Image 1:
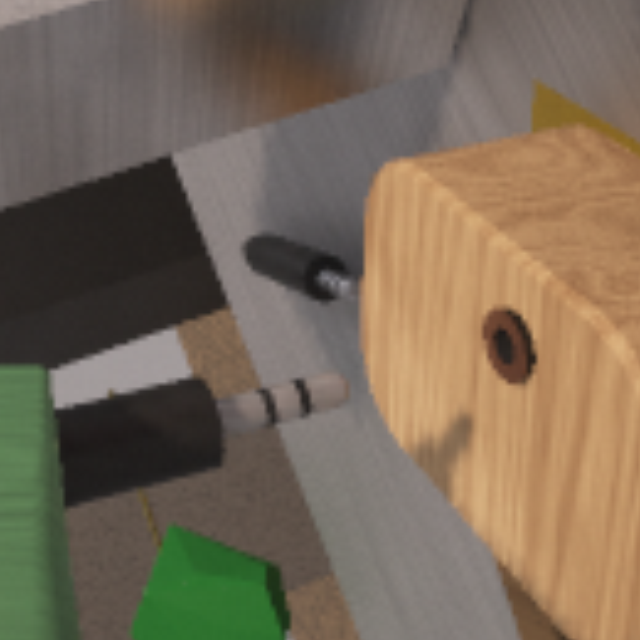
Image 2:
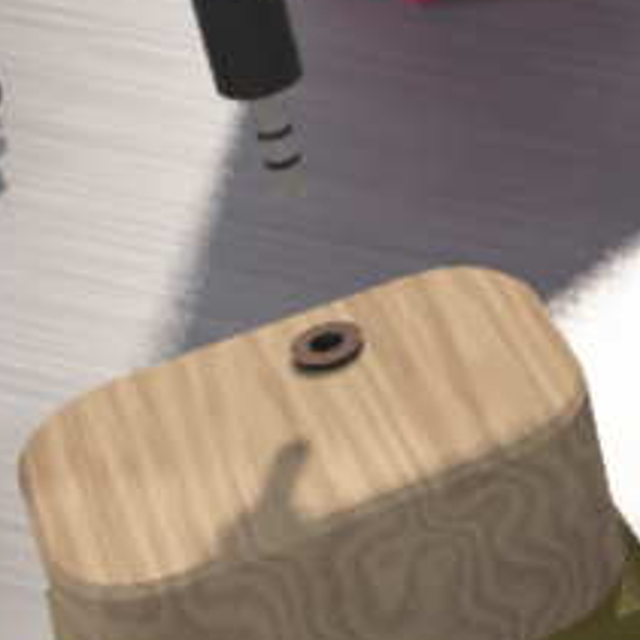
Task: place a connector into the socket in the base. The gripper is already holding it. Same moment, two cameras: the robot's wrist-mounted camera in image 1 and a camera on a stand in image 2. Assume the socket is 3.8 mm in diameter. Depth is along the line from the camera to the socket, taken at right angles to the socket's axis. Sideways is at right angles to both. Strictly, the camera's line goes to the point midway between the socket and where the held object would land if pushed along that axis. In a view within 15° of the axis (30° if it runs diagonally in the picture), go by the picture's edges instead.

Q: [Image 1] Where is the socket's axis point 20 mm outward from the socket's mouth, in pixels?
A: (323, 392)
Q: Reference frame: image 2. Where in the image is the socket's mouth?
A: (326, 342)
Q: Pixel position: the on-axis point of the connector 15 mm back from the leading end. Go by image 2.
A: (257, 70)
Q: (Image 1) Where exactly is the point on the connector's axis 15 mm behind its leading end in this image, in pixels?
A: (197, 424)
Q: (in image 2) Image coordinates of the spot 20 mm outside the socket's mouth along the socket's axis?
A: (283, 185)
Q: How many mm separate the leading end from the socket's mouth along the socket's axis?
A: 18.2 mm
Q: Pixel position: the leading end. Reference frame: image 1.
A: (343, 387)
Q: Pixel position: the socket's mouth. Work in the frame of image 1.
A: (504, 346)
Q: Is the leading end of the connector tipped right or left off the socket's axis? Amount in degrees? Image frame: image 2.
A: 0.0°
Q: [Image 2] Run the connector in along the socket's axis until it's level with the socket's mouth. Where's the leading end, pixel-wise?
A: (330, 338)
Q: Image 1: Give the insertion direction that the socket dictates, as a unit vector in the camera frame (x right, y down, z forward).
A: [0.94, -0.16, 0.30]
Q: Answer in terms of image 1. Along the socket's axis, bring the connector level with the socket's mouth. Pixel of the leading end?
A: (508, 345)
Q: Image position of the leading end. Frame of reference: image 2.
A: (291, 195)
